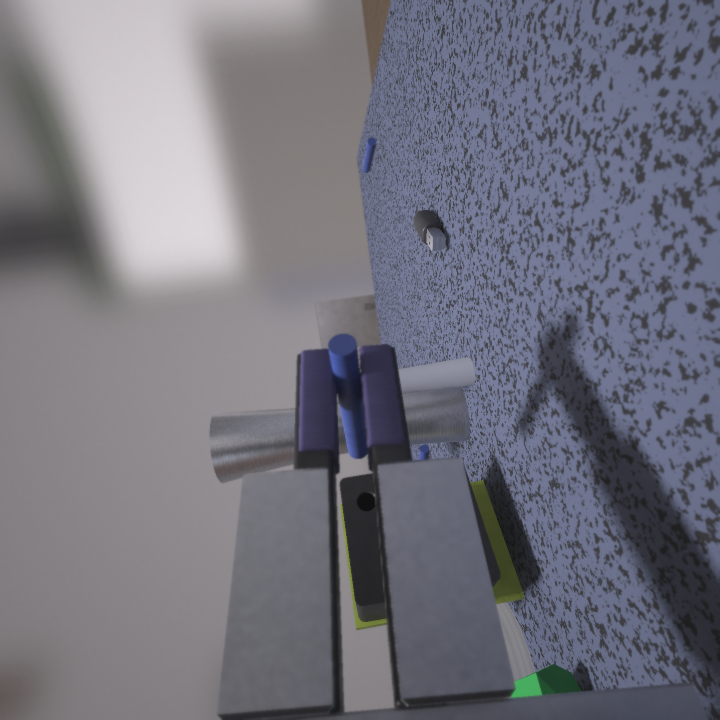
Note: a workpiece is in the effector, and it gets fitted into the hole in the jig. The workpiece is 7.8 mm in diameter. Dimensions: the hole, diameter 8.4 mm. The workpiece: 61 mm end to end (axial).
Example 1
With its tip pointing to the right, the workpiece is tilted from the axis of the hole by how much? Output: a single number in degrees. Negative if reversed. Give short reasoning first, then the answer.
Tip at (358, 449)
50 mm back along its center line: (346, 369)
If it were straight, that would be at (351, 366)
The difference has a component of 5.6 px to the left
At about 3.45 px/mm, that's 5.6 / 3.45 = 1.6 mm
Its tail end leans asin(1.6 / 50) = 2° that way, so its tip points to the right
Answer: 2

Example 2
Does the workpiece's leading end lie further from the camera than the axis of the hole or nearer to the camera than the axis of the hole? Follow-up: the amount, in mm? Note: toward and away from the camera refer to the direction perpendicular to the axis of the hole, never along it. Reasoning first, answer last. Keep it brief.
Tip at (358, 449), hole at (366, 501)
Gap along the axis ≈ 40.8 mm
Pushed straight in, it lands at (361, 493)
Its miss has a component of 8.0 px further from the camera
Scale that way ≈ 2.17 px/mm
Offset = 8.0 / 2.17 = 3.7 mm
Answer: further, 3.7 mm

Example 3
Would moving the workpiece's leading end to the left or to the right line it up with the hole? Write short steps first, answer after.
Tip at (358, 449), hole at (366, 501)
Gap along the axis ≈ 40.8 mm
Pushed straight in, it lands at (361, 493)
Its miss has a component of 4.4 px to the left
Scale that way ≈ 2.25 px/mm
Offset = 4.4 / 2.25 = 2.0 mm
Answer: right

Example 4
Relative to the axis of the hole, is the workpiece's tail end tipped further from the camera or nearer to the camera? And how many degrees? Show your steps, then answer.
If it were straight, the workpiece would be seen about 28° from end-on
It's seen about 27° from end-on
Its tail end leans 28 - 27 = 1° nearer to the camera, so its tip points further from the camera
Answer: nearer, 1°

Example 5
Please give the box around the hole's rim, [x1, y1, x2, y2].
[357, 492, 376, 510]

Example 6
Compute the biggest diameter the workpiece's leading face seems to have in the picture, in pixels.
21 px

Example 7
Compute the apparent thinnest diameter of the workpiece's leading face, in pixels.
19 px

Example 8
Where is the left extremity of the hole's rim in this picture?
(357, 502)

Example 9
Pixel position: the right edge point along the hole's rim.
(376, 500)

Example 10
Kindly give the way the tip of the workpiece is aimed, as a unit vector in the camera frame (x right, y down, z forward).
[0.07, 0.62, 0.78]

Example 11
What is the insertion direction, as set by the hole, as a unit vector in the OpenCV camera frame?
[0.04, 0.64, 0.77]

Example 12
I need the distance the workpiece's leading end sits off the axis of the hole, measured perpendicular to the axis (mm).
4.2 mm
